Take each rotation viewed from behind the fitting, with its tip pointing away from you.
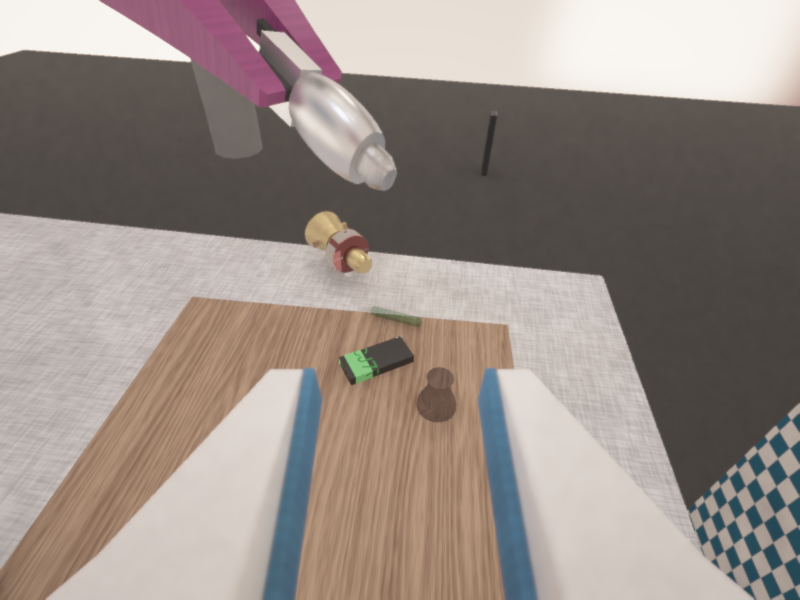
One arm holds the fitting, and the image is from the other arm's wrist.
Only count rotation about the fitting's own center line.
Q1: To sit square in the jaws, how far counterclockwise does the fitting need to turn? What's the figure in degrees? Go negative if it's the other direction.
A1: -10
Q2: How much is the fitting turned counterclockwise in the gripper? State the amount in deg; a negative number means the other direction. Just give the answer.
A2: 10
